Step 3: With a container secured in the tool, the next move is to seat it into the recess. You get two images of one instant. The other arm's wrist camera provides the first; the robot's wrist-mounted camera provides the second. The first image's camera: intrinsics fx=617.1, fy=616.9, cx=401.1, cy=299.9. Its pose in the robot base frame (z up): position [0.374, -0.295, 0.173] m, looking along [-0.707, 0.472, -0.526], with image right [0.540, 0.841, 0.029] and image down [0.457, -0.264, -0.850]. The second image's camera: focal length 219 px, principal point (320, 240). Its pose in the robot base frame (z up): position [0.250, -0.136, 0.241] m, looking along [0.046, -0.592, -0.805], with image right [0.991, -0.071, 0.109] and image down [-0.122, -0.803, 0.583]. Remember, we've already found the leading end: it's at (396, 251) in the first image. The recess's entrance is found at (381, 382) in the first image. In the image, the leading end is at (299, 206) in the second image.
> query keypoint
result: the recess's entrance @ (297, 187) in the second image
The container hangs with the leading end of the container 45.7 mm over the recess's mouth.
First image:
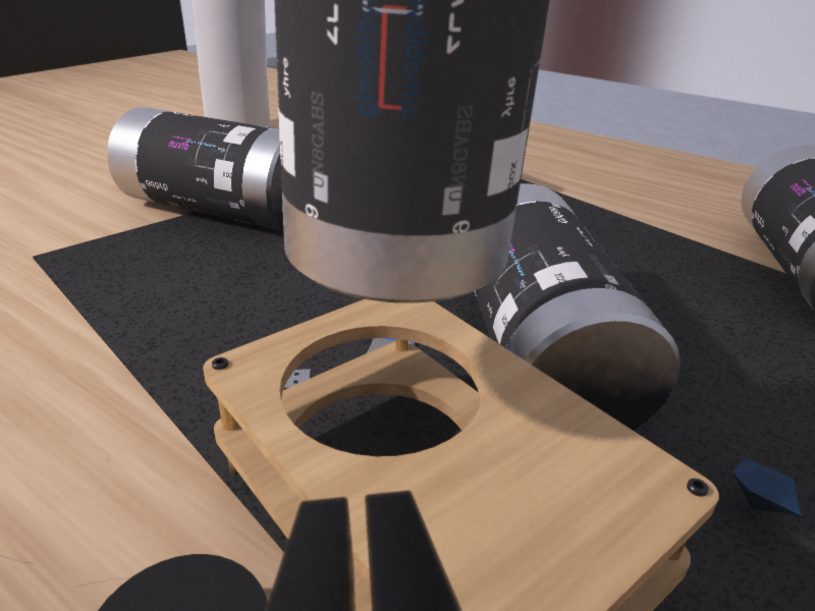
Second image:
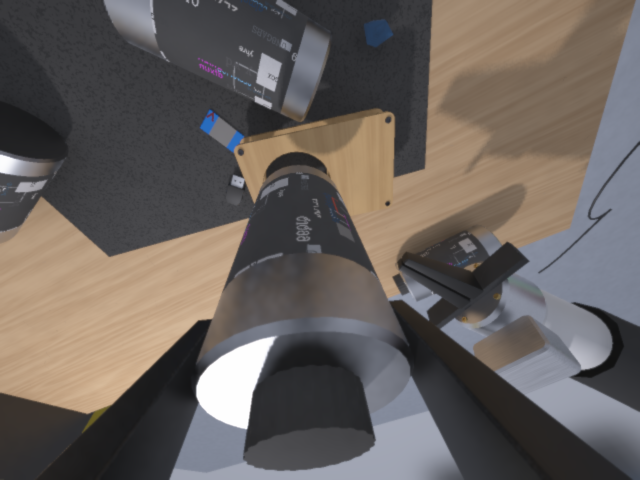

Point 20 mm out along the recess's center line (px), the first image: (382, 330)
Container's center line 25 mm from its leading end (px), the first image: (401, 163)
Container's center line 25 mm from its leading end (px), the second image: (300, 222)
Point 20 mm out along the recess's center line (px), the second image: (298, 196)
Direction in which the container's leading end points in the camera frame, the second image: [-0.10, -0.55, 0.83]
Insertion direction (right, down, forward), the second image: [-0.11, -0.58, 0.80]
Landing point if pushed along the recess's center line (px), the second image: (298, 183)
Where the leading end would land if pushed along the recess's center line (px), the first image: (392, 379)
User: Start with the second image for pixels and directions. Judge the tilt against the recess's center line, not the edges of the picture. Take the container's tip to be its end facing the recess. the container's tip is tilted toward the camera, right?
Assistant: no
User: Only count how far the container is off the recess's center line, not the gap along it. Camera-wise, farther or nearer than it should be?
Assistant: Nearer
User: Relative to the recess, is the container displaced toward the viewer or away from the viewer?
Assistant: Toward the viewer
